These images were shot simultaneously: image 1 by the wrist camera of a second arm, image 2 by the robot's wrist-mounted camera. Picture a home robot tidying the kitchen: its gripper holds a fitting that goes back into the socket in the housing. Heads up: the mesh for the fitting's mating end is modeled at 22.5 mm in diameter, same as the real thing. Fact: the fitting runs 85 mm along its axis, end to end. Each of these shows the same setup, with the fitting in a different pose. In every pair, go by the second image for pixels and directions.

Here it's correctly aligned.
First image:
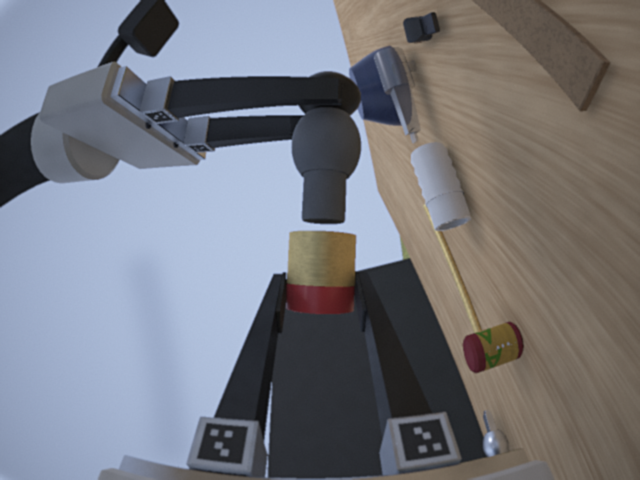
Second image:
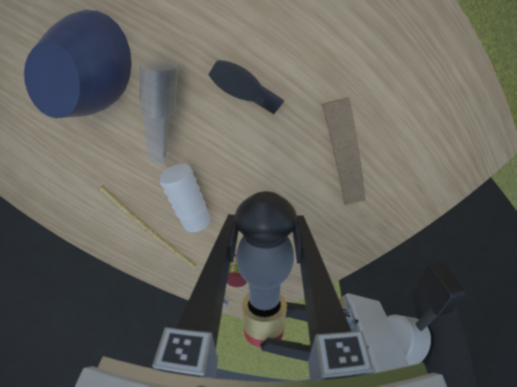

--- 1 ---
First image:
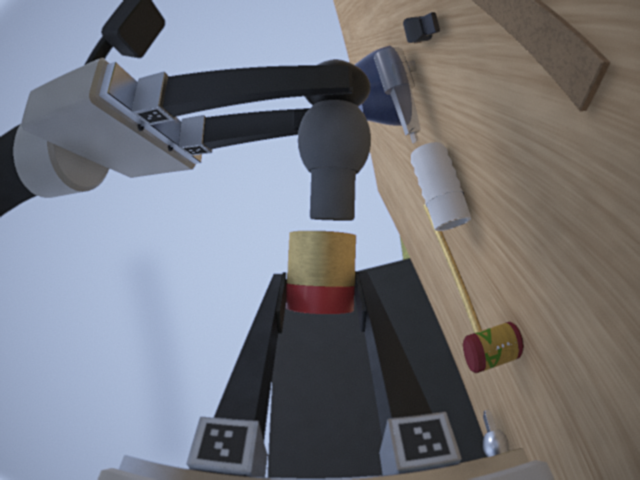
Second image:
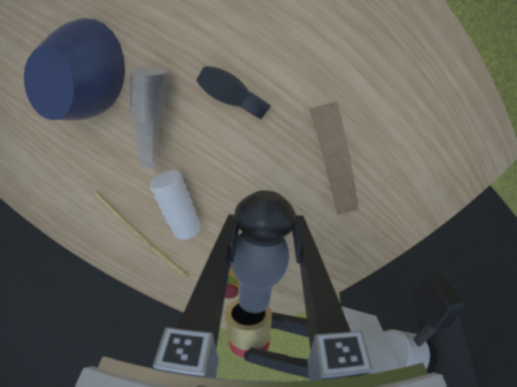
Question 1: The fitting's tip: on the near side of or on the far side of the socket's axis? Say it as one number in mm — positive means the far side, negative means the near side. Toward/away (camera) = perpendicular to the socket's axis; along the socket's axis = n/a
4.3
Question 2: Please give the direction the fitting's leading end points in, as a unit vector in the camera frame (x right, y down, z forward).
[-0.11, 0.92, 0.37]

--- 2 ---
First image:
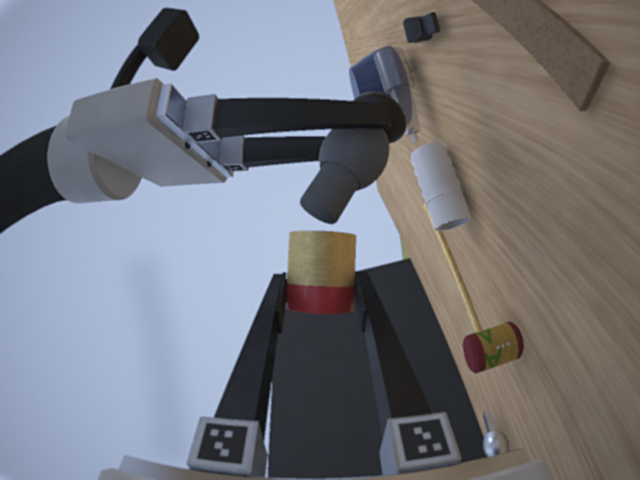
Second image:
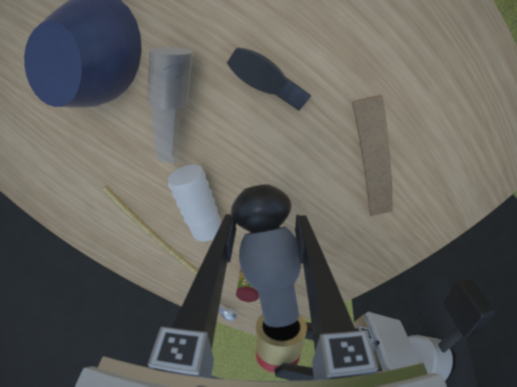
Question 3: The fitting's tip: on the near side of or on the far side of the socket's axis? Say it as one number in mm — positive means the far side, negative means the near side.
-3.3
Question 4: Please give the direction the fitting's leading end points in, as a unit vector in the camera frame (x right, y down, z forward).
[0.18, 0.98, -0.08]

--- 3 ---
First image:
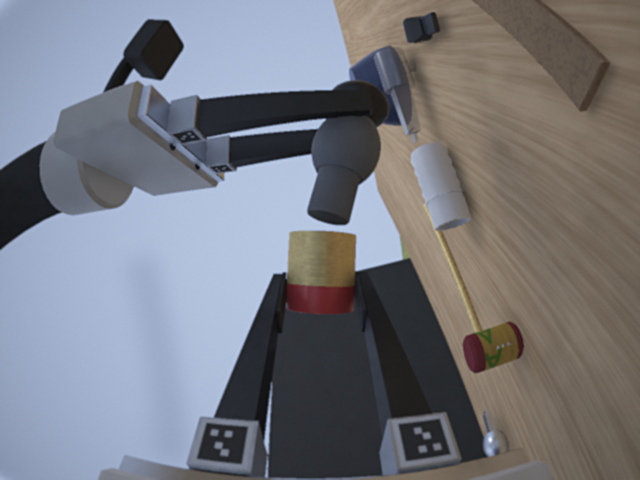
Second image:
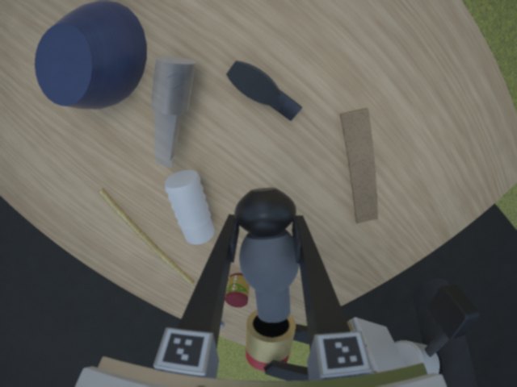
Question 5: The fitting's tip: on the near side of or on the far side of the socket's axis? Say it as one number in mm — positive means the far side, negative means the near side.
2.3
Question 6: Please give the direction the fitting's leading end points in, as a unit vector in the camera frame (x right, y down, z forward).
[0.09, 0.99, 0.13]
